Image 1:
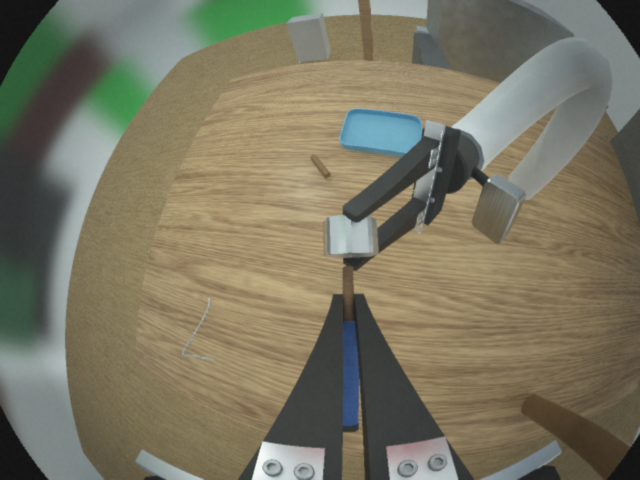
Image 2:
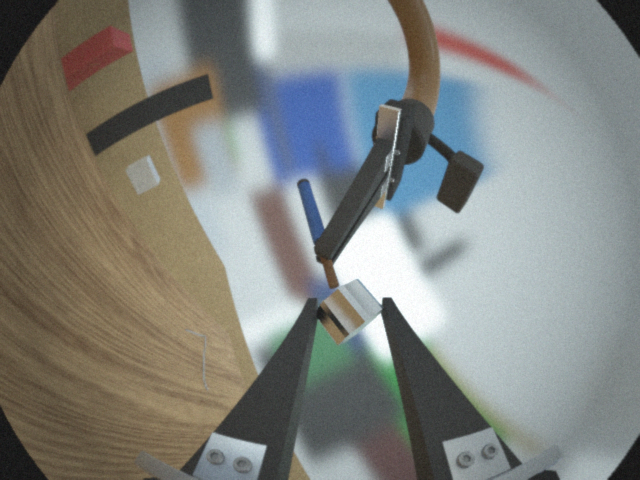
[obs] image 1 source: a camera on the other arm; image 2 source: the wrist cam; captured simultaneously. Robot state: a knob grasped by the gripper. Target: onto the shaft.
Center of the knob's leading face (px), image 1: (351, 255)
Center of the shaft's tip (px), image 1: (347, 268)
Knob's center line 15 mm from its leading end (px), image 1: (350, 233)
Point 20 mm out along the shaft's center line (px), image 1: (346, 240)
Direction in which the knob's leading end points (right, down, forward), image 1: [0.03, 0.99, -0.13]
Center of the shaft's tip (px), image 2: (334, 286)
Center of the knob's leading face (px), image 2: (338, 297)
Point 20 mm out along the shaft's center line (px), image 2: (343, 315)
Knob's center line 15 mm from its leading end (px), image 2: (353, 316)
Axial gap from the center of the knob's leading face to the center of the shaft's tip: 8.6 mm
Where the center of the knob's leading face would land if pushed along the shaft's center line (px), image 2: (334, 285)
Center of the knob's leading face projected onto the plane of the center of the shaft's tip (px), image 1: (351, 268)

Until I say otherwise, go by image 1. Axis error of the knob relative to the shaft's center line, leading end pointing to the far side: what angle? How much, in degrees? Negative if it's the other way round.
+21

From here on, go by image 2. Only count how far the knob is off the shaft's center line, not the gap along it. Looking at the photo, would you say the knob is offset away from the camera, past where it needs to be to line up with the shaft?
No

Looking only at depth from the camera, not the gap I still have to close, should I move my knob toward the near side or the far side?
Toward the far side.
